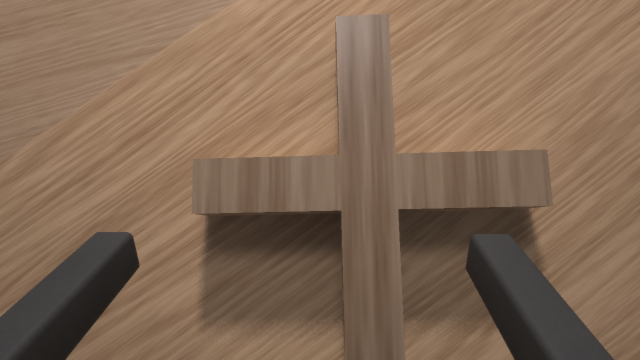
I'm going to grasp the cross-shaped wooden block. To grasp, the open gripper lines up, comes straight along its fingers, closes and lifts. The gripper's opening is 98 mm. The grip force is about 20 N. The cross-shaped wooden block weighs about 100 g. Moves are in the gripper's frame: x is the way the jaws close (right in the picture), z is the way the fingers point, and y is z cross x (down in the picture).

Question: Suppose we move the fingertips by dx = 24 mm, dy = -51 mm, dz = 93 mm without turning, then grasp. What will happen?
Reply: It's held firmly, and lifts cleanly.
